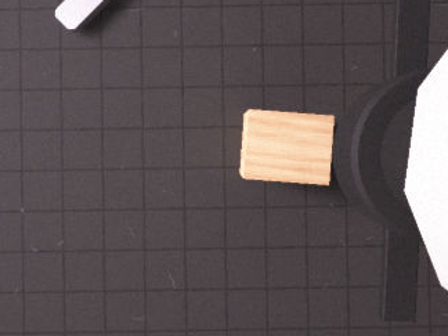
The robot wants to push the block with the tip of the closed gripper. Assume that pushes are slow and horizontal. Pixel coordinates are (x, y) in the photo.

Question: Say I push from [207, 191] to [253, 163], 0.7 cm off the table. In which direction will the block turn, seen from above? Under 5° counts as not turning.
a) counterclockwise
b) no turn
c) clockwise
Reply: b
